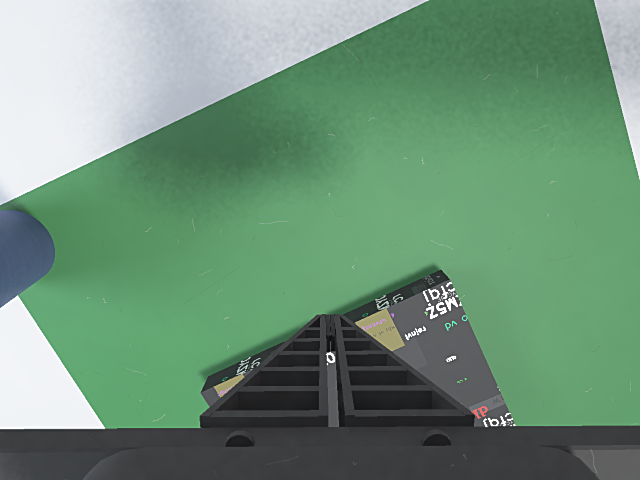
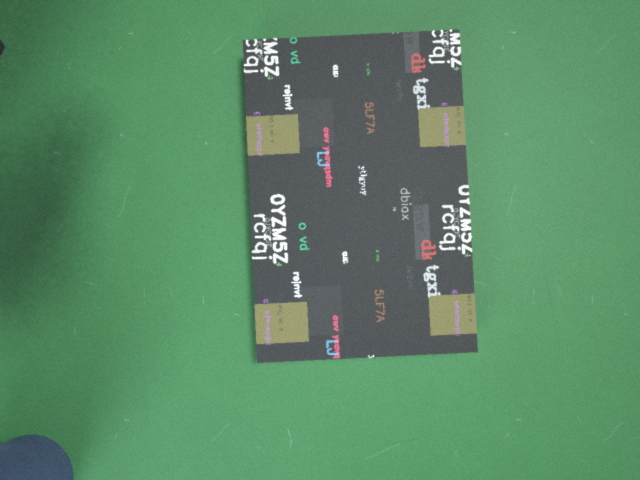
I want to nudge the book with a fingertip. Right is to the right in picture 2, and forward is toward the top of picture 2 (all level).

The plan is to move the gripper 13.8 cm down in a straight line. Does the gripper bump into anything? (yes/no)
no
